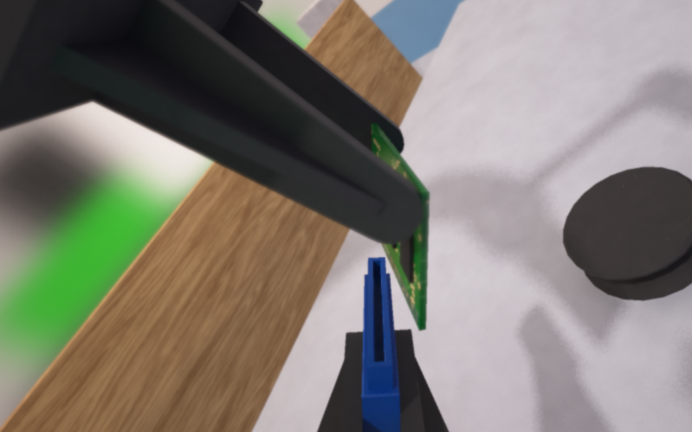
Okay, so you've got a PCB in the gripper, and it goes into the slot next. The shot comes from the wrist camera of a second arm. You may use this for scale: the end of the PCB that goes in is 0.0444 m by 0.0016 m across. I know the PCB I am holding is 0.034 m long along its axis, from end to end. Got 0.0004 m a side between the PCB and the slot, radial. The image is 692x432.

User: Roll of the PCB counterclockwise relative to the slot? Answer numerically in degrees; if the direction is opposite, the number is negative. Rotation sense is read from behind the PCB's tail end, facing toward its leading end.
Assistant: 11.9
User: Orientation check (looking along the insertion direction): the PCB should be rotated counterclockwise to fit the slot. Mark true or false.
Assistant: False
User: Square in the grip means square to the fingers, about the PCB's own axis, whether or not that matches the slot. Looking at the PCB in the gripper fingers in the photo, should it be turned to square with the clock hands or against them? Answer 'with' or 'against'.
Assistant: with
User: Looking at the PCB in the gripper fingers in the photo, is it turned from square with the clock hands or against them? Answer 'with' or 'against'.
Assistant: against
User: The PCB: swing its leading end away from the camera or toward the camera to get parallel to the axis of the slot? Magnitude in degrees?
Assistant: Toward, 4.4 degrees
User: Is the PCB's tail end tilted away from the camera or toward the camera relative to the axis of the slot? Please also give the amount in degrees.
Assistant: Toward, 4.4 degrees
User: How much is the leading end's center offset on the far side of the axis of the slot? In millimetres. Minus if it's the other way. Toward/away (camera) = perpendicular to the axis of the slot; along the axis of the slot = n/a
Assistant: -4
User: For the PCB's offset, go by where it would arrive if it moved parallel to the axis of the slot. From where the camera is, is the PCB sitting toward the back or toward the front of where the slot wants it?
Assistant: front
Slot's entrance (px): (377, 301)
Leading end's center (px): (396, 271)
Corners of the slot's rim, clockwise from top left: (373, 260), (380, 259), (384, 360), (374, 361)
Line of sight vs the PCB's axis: 53.4 degrees
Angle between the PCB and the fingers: 53.9 degrees
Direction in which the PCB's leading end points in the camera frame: [0.00, 0.91, 0.41]
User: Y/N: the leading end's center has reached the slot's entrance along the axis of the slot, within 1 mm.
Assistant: No
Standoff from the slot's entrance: 12 mm
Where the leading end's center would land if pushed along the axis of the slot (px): (396, 310)
